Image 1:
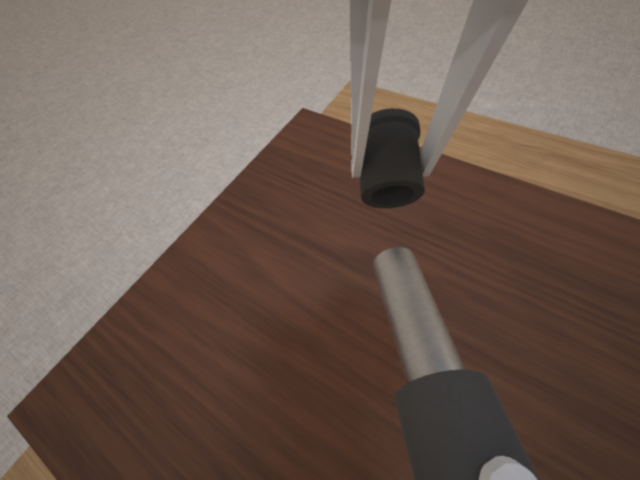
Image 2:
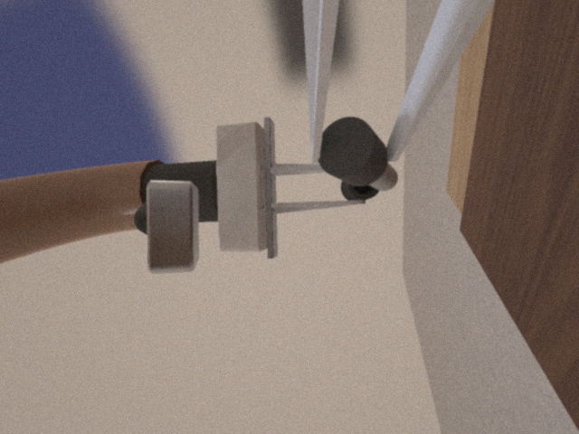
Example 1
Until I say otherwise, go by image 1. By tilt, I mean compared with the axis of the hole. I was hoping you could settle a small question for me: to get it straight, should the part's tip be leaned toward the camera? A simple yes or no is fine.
Yes

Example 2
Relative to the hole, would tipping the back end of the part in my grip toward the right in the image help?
No

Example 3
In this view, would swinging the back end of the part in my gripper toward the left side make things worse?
No

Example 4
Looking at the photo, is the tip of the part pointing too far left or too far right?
It's pointing too far left.

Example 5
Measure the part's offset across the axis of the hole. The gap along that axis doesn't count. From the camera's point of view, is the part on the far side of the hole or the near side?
The far side

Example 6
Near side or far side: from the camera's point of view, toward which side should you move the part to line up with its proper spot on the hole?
Near side

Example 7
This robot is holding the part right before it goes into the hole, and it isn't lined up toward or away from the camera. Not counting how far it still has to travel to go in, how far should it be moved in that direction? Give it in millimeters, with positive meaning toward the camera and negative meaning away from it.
+7.2 mm

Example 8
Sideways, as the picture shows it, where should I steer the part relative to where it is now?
Further right

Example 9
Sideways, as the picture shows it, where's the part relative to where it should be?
Too far left
